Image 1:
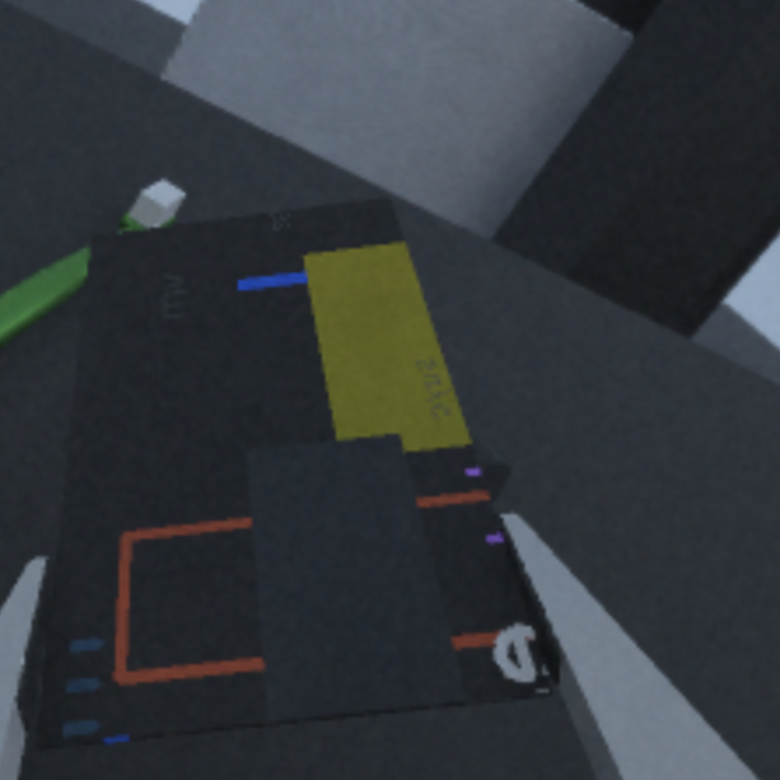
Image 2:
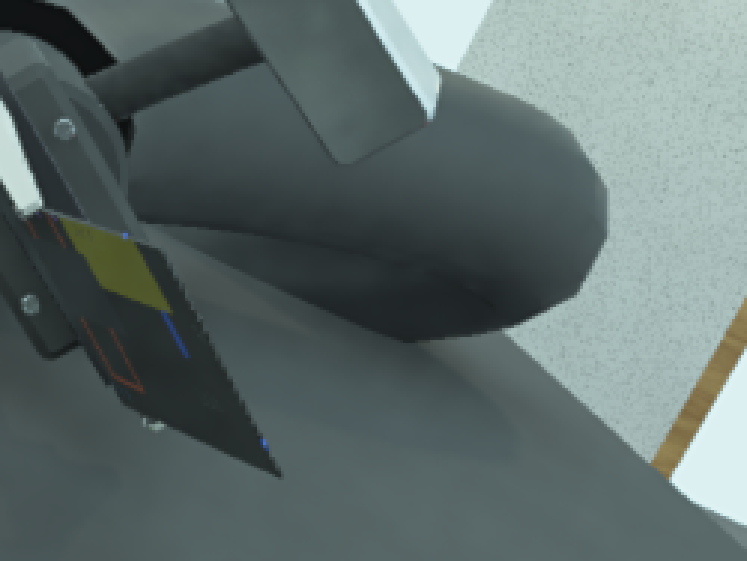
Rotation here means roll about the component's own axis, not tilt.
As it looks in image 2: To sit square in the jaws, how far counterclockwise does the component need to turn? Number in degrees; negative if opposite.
+2
